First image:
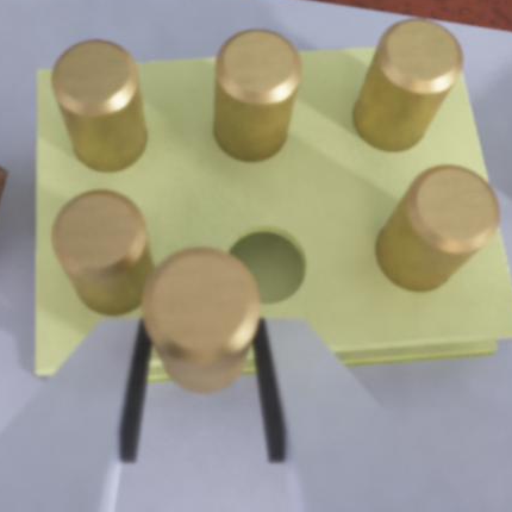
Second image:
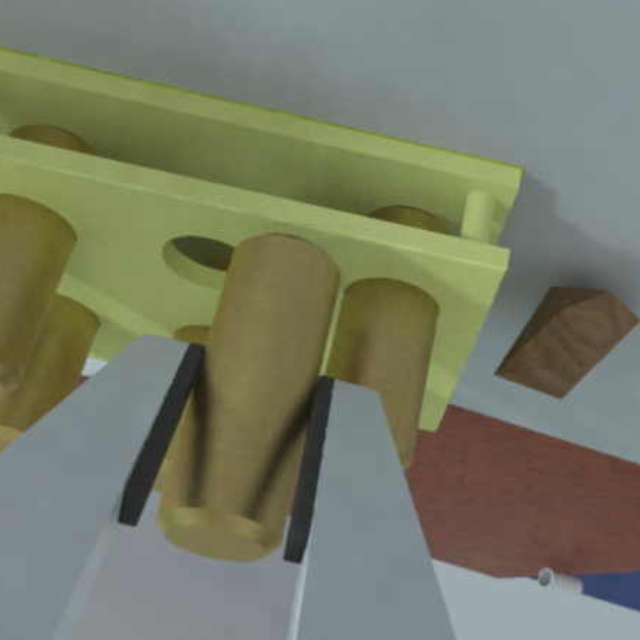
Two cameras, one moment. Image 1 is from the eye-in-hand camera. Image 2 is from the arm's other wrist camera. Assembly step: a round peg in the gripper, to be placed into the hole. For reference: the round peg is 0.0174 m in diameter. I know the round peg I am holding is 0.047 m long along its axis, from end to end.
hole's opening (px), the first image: (265, 263)
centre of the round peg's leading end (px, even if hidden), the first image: (203, 349)
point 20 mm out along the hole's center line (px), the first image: (273, 235)
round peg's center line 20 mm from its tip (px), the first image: (202, 332)
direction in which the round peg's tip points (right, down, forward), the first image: [0.01, 0.37, 0.93]
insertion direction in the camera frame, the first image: [0.00, 0.40, 0.92]
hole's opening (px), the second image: (210, 264)
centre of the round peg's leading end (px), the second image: (289, 259)
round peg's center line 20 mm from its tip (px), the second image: (260, 368)
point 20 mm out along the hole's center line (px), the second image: (179, 364)
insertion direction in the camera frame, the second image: [0.16, -0.86, 0.49]
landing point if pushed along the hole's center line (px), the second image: (298, 226)
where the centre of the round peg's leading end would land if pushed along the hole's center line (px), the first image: (203, 355)
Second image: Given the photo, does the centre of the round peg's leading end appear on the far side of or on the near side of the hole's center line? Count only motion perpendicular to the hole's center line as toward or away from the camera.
near side
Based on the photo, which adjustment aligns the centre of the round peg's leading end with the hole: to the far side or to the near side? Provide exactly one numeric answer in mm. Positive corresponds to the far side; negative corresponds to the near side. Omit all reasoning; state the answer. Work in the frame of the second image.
+20
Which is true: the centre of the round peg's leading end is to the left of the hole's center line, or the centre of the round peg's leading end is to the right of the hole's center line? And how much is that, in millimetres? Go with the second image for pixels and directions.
12 mm right
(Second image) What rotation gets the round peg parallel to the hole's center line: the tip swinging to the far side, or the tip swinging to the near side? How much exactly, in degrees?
2.0° to the near side
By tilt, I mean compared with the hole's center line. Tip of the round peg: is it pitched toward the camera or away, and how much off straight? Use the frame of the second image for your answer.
Away, 2.0°
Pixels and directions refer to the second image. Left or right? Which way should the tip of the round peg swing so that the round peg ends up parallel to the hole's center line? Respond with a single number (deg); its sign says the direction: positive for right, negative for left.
+0.5
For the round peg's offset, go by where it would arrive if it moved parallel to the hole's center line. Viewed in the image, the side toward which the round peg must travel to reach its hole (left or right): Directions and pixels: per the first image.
Right
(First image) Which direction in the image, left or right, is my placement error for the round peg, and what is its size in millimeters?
Left, 13 mm
